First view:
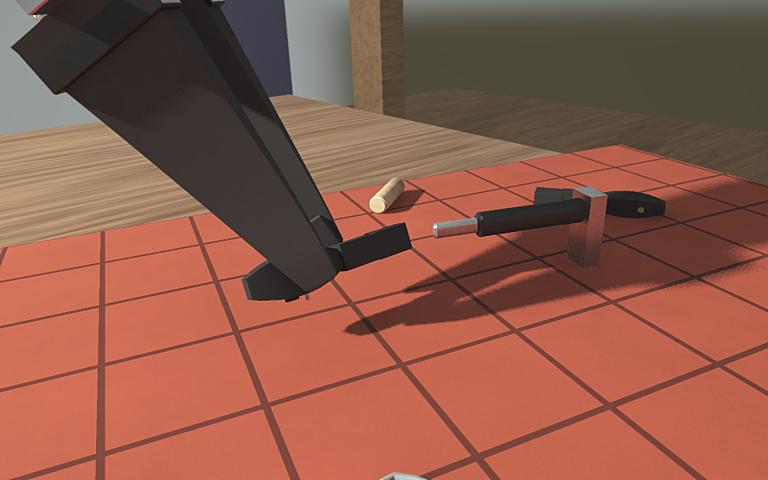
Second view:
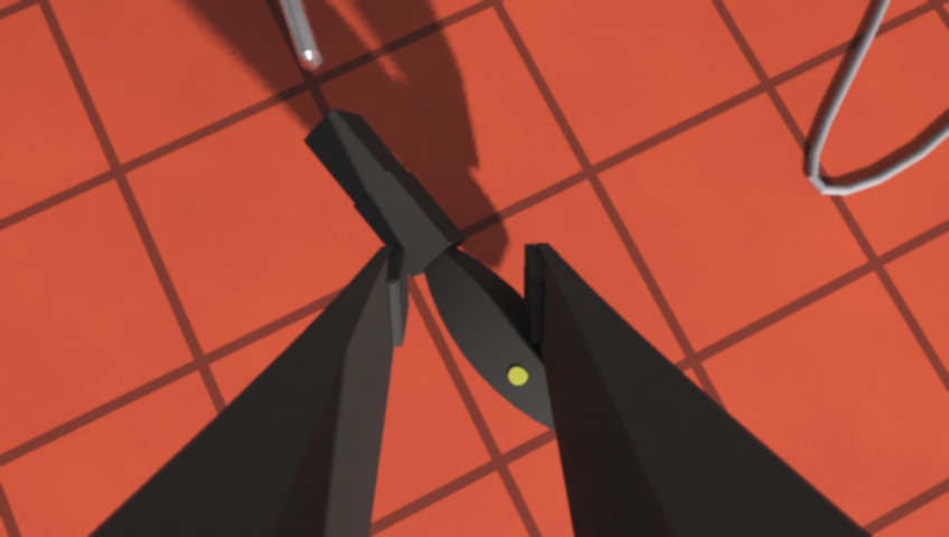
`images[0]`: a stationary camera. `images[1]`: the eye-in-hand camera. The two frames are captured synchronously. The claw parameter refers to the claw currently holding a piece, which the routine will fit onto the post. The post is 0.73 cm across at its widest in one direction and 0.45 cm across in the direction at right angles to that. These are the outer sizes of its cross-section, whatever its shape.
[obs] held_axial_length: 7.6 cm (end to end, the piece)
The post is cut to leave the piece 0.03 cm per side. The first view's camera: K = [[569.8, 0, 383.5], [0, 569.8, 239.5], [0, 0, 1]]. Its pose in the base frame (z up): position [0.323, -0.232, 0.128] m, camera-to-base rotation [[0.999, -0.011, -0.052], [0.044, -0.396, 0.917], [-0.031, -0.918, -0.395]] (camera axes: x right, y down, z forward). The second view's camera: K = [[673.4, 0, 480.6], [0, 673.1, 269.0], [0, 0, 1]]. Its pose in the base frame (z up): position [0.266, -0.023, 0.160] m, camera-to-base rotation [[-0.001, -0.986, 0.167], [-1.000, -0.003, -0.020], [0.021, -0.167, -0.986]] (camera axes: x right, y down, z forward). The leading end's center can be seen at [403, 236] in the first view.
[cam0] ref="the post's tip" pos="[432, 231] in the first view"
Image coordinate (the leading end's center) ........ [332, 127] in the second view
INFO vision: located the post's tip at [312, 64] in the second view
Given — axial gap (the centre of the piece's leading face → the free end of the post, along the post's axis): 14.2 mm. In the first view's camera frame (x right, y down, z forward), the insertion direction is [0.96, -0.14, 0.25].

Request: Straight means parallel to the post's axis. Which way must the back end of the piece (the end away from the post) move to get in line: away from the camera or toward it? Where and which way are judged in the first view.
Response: Away from the camera

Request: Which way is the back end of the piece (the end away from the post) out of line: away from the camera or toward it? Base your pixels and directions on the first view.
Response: Toward it

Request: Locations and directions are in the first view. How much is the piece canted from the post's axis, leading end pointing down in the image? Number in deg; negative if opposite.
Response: -9

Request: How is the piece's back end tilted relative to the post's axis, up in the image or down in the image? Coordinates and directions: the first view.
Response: Down

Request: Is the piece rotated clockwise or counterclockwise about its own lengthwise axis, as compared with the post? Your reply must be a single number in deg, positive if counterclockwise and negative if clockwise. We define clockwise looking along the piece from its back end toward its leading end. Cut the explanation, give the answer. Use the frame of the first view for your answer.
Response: 23

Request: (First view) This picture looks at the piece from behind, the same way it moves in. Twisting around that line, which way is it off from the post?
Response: Counterclockwise.

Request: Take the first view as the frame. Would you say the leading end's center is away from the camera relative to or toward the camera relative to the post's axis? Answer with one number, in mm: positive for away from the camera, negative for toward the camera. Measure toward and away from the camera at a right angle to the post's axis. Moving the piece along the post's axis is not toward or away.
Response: 0.2

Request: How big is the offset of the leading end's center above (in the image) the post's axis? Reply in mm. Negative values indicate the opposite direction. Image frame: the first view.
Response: -0.2

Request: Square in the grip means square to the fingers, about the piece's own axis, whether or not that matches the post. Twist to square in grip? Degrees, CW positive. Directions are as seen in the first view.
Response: +23°

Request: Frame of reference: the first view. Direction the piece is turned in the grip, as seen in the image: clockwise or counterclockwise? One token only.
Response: counterclockwise
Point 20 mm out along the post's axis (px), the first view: [391, 237]
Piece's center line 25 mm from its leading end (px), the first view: [357, 251]
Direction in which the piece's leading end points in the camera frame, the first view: [0.80, -0.27, 0.54]
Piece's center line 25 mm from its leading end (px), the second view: [408, 219]
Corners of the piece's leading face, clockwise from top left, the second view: [332, 107], [361, 114], [331, 144], [301, 140]
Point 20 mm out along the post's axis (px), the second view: [340, 151]
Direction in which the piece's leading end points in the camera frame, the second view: [-0.63, -0.77, 0.10]
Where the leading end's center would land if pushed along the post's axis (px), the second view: [312, 65]
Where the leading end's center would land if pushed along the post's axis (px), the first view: [432, 231]

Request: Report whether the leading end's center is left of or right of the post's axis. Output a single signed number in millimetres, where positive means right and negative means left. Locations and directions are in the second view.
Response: -0.1
